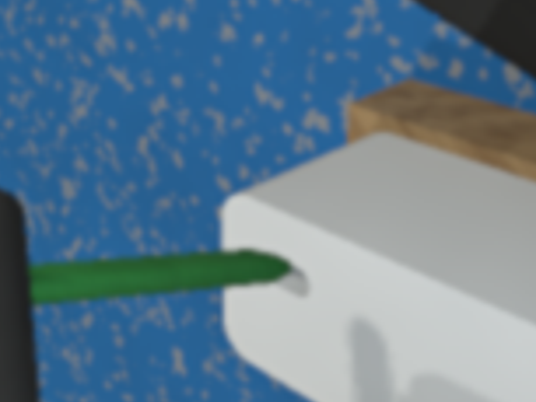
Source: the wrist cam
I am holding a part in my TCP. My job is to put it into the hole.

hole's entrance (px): (287, 277)
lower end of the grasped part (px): (280, 264)
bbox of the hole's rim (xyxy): [266, 257, 309, 297]
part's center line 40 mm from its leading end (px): (67, 281)
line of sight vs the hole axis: 52 degrees
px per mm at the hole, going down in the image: 5.7
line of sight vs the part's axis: 45 degrees
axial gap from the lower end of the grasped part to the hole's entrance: 1.6 cm
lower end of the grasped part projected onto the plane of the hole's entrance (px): (353, 228)
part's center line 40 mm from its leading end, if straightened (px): (73, 363)
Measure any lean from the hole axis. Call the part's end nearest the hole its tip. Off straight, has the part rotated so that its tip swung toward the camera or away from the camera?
Away from the camera
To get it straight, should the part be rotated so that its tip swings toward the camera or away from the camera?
Toward the camera
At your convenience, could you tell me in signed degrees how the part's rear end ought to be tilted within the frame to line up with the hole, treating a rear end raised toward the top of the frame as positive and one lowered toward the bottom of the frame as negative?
-15°
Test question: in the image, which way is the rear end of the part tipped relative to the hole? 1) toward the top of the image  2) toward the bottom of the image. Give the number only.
1
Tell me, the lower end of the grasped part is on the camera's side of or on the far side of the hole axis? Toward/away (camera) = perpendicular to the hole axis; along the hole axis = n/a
camera's side
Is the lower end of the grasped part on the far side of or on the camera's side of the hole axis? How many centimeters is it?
camera's side, 2.1 cm
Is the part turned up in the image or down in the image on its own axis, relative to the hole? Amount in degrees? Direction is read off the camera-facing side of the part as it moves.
Hard to tell from this view: somewhere between 26 degrees up and 2 degrees down. A closer look or another angle would help.
